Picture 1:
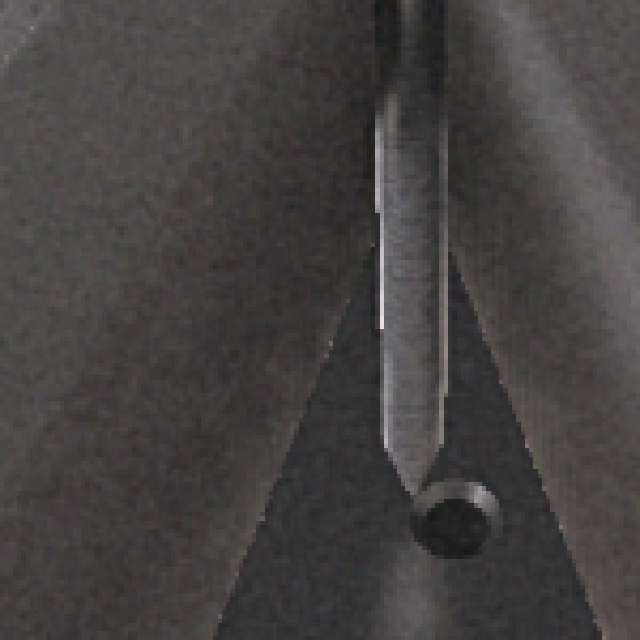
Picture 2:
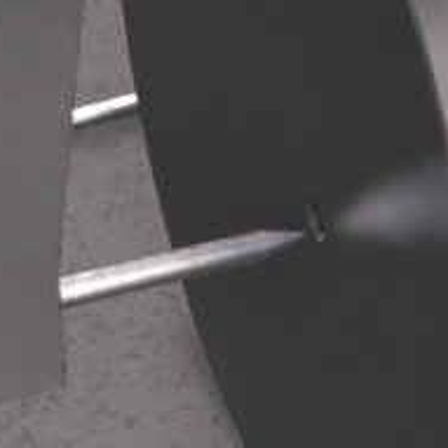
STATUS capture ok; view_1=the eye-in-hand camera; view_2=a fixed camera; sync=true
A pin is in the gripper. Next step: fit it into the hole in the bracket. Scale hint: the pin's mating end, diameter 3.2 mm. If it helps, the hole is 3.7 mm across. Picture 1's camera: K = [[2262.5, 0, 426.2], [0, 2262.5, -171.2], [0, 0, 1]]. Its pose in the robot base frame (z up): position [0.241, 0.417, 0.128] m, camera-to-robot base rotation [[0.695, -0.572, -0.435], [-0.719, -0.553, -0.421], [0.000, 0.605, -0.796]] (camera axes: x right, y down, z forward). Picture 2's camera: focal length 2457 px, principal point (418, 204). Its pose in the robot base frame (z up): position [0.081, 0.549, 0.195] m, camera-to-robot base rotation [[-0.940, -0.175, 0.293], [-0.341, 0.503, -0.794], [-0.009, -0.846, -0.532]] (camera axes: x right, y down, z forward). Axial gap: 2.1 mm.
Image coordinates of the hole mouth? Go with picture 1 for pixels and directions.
(455, 519)
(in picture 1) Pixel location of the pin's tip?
(413, 492)
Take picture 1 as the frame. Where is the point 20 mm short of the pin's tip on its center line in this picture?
(412, 233)
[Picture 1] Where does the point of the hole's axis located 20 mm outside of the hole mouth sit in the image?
(459, 265)
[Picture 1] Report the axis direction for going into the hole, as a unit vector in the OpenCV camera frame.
[0.00, 0.80, 0.61]
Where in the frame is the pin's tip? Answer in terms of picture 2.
(304, 234)
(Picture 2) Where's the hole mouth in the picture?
(314, 218)
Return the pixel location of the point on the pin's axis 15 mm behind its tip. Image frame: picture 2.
(170, 267)
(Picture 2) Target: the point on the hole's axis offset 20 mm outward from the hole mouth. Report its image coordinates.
(136, 261)
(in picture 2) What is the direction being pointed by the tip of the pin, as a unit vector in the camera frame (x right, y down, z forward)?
[0.91, -0.22, 0.34]
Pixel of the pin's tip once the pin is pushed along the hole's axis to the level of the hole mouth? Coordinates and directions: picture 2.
(322, 230)
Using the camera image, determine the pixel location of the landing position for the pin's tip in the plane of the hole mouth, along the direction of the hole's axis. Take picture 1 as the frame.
(414, 517)
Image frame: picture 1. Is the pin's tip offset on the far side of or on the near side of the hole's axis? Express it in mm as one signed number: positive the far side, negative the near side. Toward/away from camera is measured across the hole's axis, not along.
0.1
